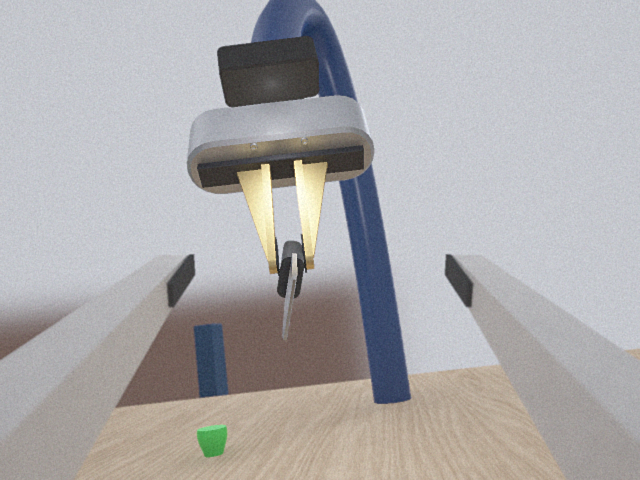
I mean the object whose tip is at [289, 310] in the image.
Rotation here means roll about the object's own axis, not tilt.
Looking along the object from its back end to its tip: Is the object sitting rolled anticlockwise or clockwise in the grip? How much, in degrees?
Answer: Anticlockwise, 16 degrees
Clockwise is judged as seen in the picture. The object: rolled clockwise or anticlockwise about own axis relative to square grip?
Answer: Clockwise
